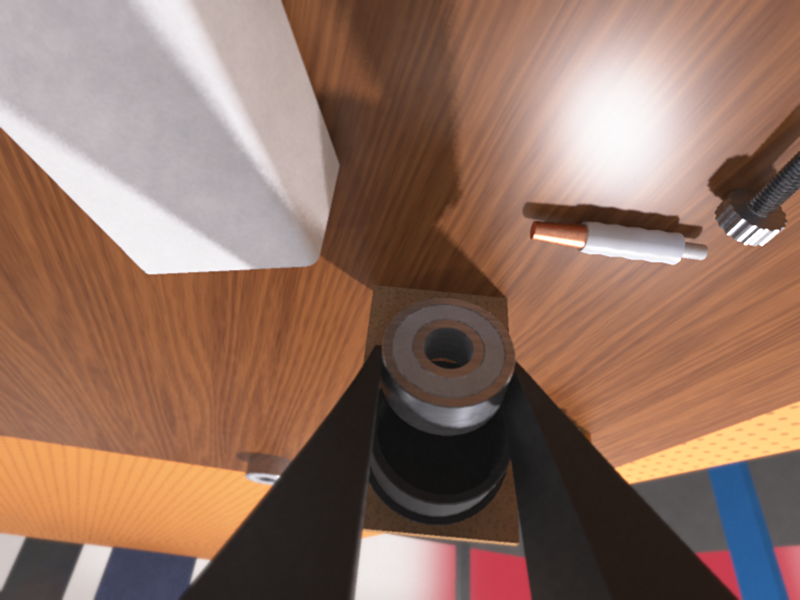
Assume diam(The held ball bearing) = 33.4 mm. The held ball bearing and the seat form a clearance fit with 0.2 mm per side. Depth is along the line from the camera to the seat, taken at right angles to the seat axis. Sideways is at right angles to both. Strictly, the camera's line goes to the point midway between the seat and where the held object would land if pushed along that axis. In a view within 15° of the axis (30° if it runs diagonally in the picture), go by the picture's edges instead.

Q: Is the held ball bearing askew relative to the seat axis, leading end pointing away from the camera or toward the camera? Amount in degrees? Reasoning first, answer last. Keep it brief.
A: If it were straight, the held ball bearing would be seen about 26° from end-on
It's seen about 32° from end-on
Its back end leans 32 - 26 = 6° away from the camera, so its leading end points toward the camera
=> toward, 6°
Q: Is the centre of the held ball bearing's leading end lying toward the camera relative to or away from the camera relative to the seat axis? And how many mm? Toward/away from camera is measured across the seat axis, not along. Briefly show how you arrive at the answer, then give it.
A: Leading end at (442, 377), seat at (441, 426)
Gap along the axis ≈ 2.3 mm
Pushed straight in, it lands at (441, 381)
Its miss has a component of 42.6 px away from the camera
Scale that way ≈ 3.49 px/mm
Offset = 42.6 / 3.49 = 12.2 mm
=> away, 12.2 mm
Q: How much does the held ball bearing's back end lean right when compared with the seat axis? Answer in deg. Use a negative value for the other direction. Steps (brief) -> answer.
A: Leading end at (442, 377)
10 mm back along its center line: (446, 356)
If it were straight, that would be at (448, 361)
The difference has a component of 2.6 px left
At about 3.95 px/mm, that's 2.6 / 3.95 = 0.7 mm
Its back end leans asin(0.7 / 10) = 4° that way, so its leading end points right
=> -4
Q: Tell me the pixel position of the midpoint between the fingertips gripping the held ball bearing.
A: (443, 359)
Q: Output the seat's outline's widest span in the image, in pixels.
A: 132 px
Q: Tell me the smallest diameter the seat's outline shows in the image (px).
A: 123 px
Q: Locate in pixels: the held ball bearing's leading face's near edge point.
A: (423, 431)
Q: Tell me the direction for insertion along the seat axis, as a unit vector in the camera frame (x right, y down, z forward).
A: [-0.06, 0.55, 0.83]
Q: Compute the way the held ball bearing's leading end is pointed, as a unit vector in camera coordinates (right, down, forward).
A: [-0.04, 0.65, 0.76]
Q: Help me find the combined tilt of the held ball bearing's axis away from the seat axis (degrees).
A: 7°
